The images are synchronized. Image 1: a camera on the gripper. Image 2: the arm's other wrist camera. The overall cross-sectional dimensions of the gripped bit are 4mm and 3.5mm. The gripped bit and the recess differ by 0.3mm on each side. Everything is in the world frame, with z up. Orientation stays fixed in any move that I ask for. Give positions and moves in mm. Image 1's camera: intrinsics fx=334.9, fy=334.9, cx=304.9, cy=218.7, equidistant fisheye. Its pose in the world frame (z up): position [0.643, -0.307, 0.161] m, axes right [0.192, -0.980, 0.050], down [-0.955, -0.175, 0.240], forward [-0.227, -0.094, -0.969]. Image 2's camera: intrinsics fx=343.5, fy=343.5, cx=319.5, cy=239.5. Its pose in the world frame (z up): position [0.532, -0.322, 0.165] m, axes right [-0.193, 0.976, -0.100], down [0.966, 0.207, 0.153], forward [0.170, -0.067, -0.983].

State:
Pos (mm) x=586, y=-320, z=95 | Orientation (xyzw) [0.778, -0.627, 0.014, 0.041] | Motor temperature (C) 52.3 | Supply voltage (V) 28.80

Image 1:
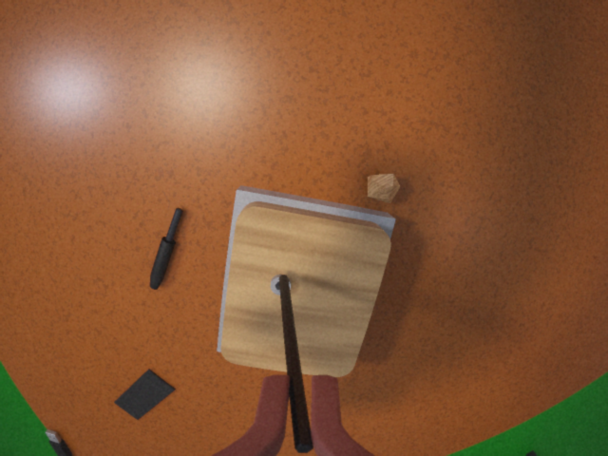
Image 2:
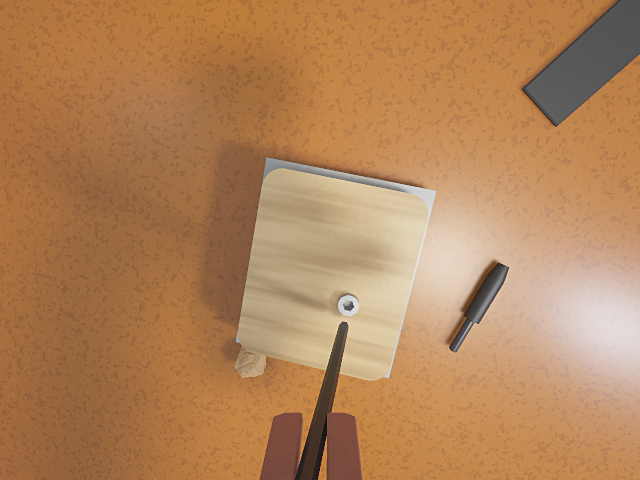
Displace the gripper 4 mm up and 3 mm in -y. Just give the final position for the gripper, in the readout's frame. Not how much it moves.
x=586, y=-323, z=99
